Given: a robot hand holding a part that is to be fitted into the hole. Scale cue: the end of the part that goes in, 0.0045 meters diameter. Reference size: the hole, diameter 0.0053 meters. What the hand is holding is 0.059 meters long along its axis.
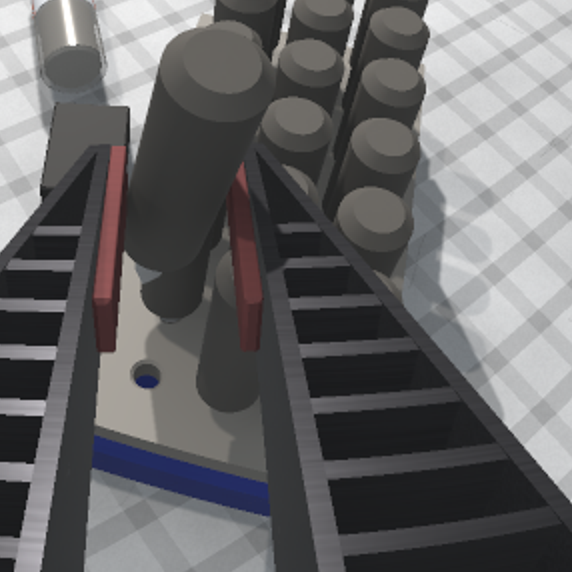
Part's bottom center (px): [143, 281]
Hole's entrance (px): [147, 374]
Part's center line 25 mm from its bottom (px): [167, 214]
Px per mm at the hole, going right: 5.3
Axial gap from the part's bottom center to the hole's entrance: 28.6 mm
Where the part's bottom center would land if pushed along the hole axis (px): [140, 354]
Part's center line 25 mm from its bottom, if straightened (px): [146, 191]
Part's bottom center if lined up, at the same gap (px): [151, 305]

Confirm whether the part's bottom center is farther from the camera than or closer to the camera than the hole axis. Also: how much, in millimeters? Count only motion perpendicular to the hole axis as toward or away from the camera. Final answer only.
4.3 mm farther

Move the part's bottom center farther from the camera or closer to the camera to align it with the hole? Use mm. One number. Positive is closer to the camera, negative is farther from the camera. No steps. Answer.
4.3

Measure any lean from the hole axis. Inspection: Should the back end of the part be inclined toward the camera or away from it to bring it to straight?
The back end should be inclined 8° away from the camera.

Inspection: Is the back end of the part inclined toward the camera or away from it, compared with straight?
The back end is inclined 8° toward the camera.

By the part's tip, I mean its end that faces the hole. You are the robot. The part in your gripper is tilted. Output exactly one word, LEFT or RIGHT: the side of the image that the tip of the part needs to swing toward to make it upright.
RIGHT

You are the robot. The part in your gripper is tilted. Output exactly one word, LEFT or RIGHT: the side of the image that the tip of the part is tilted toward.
LEFT
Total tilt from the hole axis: 10°
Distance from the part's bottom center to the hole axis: 4.6 mm
